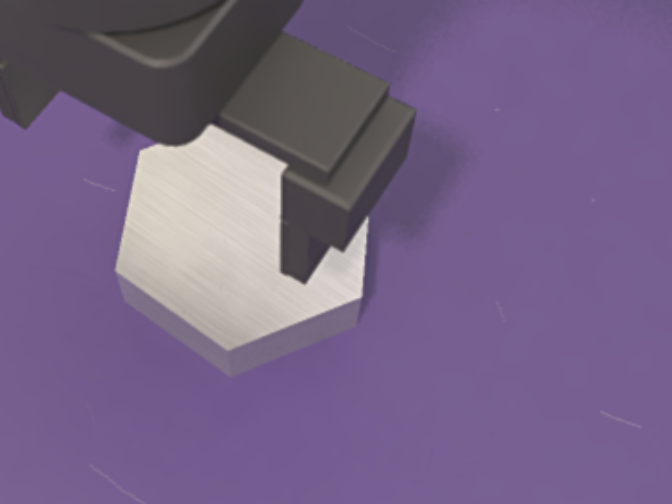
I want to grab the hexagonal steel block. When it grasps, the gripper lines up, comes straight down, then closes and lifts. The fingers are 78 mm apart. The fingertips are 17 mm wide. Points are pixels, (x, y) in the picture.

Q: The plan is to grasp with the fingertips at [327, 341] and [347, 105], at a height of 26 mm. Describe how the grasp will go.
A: The fingers miss it, and close on air.
